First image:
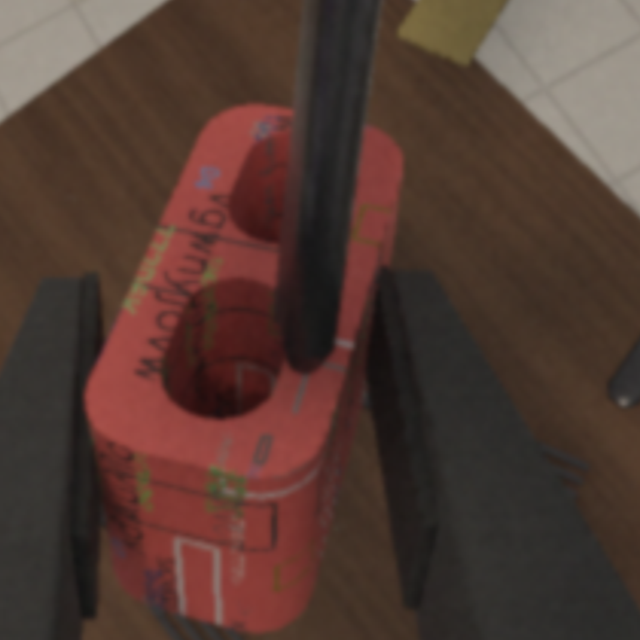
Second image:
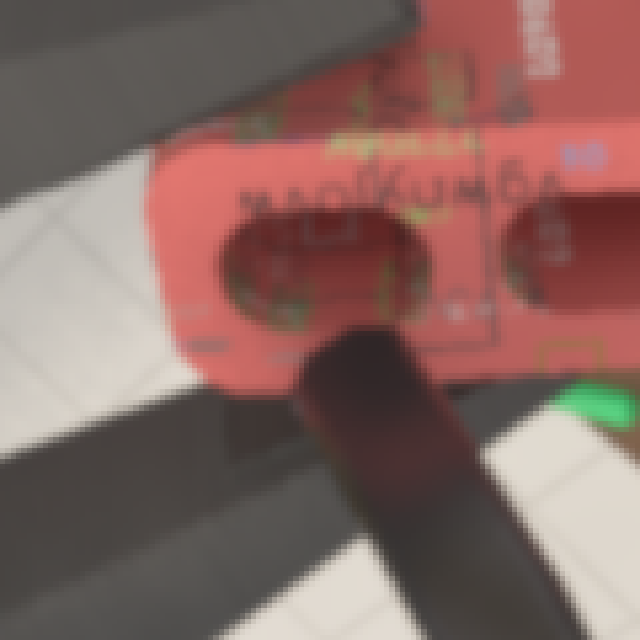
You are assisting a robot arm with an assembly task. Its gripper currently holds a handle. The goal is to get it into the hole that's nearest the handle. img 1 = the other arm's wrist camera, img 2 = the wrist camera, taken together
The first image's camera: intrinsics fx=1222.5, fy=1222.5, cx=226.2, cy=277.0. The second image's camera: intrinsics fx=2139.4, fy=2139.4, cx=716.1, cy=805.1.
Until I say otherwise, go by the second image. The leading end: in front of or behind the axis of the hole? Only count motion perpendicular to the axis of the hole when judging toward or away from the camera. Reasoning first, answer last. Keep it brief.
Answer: The second image: leading end at (337, 351), hole at (326, 270)
The first image: leading end at (300, 353), hole at (228, 345)
Let g be the gap along the axis, d the offset away from the second image's camera, and s the offset to the right in the second image
s ≈ 1.3 mm
In the second image it looks 7.7 mm out along the axis: 0.52 g + 0.86 d = 7.7
In the first image it looks -1.0 mm out along the axis: 0.62 g - 0.33 d + 0.71 s = -1.0
Solving: g = 1.3 mm, d = 8.2 mm
Final answer: Behind

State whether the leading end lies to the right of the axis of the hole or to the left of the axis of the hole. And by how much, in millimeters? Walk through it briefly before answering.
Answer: Leading end at (337, 351), hole at (326, 270)
Gap along the axis ≈ 1.3 mm
Pushed straight in, it lands at (337, 344)
Its miss has a component of 13.0 px to the right
Scale that way ≈ 10.39 px/mm
Offset = 13.0 / 10.39 = 1.3 mm
Final answer: Right, 1.3 mm

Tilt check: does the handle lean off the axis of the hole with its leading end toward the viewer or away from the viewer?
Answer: Away

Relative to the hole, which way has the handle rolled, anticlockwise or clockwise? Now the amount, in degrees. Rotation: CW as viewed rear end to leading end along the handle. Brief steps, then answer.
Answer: Across its leading end, its midline runs from (304, 372) to (371, 330)
Matched to the hole, that would run from (299, 361) to (375, 342)
So it's rolled about 22° anticlockwise
Final answer: Anticlockwise, 22 deg
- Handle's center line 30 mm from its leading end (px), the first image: (329, 104)
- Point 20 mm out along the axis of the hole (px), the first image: (226, 223)
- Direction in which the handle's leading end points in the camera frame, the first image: [-0.06, 0.85, 0.52]
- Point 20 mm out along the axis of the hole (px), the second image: (323, 388)
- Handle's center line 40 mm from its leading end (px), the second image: (475, 581)
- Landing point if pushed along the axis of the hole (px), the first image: (300, 361)

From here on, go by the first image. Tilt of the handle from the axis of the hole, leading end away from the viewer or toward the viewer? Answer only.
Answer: Toward

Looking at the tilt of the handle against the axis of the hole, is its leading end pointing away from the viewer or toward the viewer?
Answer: Toward
